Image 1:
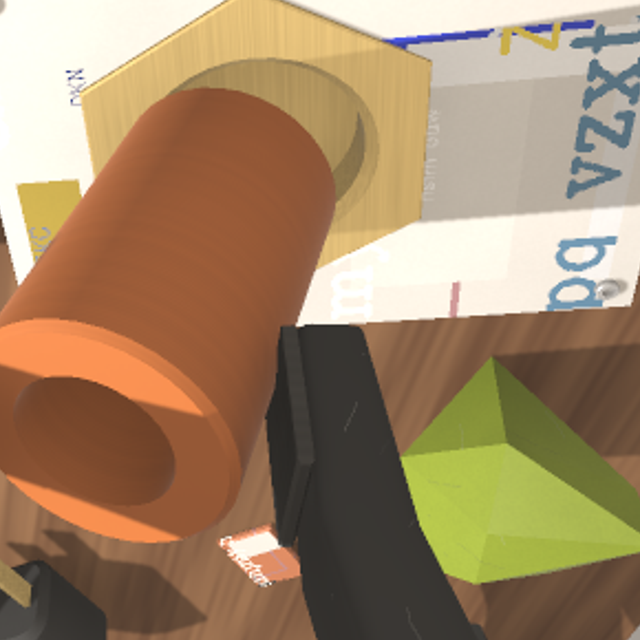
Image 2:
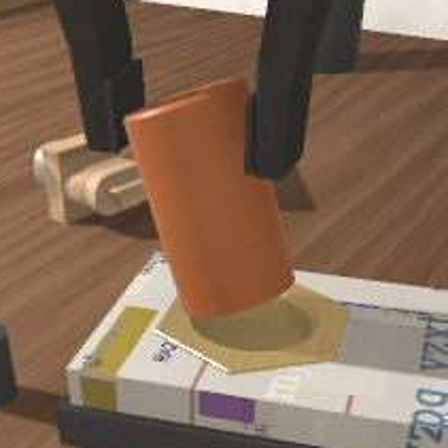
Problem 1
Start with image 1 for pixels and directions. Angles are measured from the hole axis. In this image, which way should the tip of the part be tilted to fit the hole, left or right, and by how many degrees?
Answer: Left, 19 degrees
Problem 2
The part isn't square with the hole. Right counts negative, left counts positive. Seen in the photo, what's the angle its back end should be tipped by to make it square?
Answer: -19°
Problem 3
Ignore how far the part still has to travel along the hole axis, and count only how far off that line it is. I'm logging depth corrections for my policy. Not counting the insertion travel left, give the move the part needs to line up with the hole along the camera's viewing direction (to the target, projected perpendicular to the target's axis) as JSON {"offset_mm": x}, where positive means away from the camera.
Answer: {"offset_mm": 1.1}
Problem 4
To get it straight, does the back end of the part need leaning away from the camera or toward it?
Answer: Away from the camera
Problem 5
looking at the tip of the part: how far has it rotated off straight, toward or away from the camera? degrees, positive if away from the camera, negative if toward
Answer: +7°
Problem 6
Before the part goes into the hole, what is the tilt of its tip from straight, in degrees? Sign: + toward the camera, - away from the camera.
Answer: -7°
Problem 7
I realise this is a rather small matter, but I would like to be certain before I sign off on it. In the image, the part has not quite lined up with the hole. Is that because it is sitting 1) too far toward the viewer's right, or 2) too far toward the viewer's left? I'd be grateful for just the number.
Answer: 2
